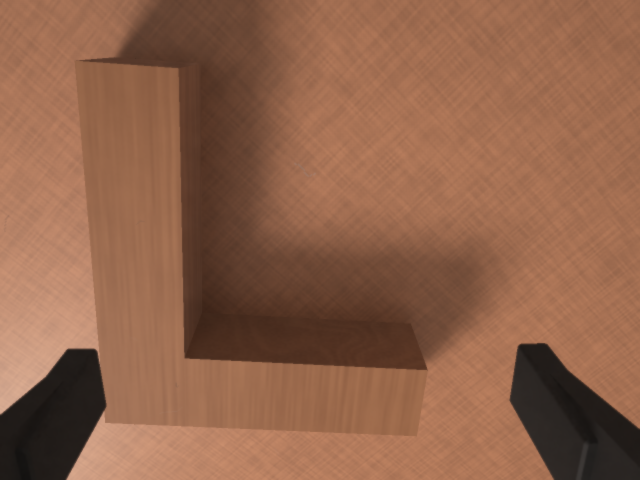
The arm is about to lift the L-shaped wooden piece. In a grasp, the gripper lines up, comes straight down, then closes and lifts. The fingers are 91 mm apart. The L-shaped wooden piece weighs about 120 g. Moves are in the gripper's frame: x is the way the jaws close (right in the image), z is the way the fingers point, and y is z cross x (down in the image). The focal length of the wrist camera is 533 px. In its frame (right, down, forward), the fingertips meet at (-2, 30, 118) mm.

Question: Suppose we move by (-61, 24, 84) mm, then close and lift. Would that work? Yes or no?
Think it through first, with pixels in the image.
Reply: Open fingertips: (30, 303) and (269, 301)
Their height above the table: 7 mm
Way in: clear.
The fingers overlap it by 26 mm from their tips.
Width at the pads: 29 mm
Once gripped, the pads press on it about 5° from head-on.
Weight: about 120 g
Center of mass: (217, 301), 24 mm horizontally from the middle of where it's gripped
The pads can hold that.
Answer: Yes

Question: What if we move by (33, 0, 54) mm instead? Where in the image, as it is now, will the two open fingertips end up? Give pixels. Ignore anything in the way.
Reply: (270, 276) and (555, 273)

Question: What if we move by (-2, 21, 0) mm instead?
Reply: (108, 454) and (494, 448)
